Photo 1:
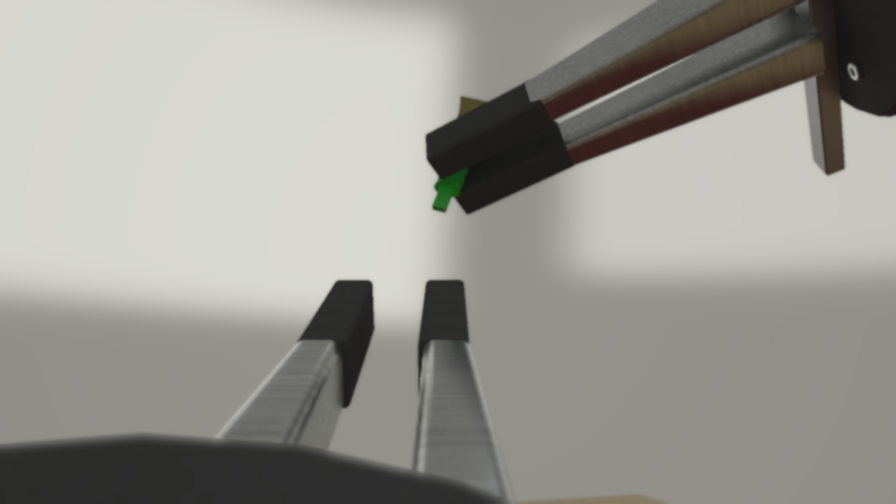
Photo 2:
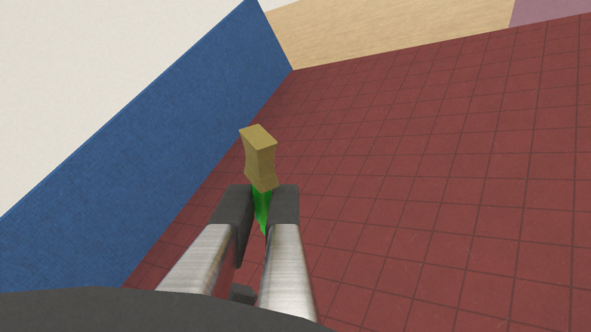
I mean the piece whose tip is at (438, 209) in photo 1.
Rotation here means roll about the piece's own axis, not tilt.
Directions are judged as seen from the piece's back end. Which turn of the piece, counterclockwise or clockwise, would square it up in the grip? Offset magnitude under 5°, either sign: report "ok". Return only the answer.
Clockwise

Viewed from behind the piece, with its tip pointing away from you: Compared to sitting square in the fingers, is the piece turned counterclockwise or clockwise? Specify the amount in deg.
31.6° counterclockwise
